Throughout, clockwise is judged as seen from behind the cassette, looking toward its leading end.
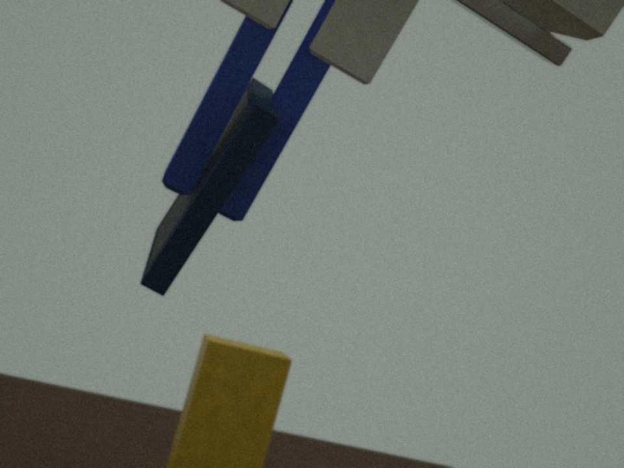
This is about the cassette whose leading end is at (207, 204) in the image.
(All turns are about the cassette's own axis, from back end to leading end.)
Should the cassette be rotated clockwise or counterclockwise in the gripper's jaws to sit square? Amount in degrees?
4.2° clockwise
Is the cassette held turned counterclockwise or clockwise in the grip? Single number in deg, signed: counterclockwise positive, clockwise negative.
4.2
